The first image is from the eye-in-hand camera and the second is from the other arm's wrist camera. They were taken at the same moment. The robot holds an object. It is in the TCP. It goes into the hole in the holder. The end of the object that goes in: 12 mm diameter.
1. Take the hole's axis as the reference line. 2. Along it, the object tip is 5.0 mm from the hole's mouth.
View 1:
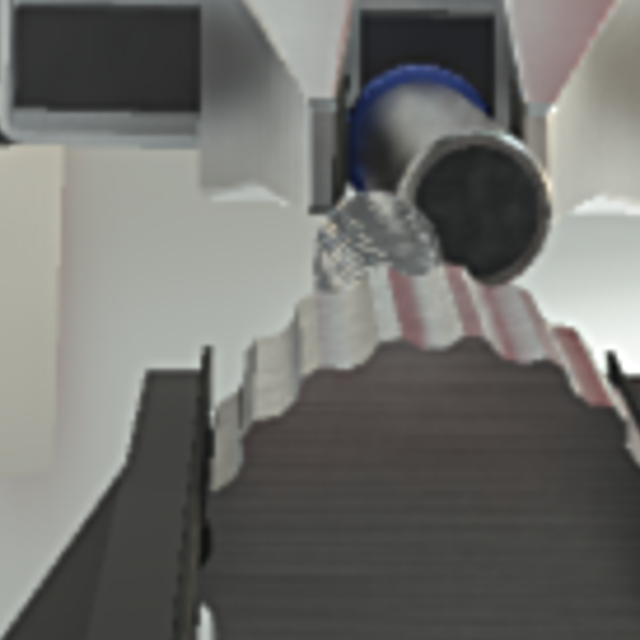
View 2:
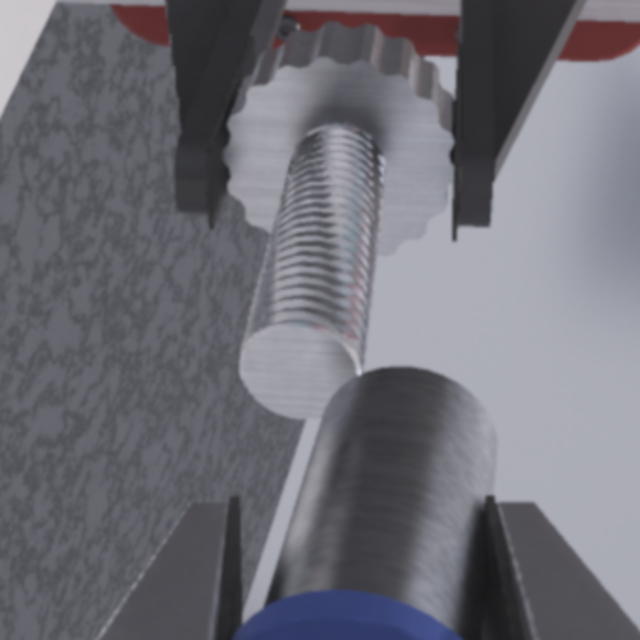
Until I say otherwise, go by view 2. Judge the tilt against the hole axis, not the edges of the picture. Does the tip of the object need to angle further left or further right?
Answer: Further left
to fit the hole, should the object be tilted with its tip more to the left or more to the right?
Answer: left
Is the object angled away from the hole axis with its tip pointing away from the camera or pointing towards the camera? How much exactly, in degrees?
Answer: 4° away
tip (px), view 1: (375, 251)
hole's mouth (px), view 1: (476, 211)
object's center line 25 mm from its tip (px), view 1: (399, 372)
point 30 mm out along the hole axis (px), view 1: (562, 310)
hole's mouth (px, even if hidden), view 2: (408, 439)
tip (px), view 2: (299, 373)
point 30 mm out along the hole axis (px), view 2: (440, 277)
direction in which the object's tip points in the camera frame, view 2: [-0.10, 0.48, -0.87]
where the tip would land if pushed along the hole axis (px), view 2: (288, 404)
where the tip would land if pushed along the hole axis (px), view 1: (367, 236)
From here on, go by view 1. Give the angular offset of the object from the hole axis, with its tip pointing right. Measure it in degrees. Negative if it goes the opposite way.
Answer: 5
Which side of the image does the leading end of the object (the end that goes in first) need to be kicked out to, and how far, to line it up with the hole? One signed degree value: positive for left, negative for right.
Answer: 5°
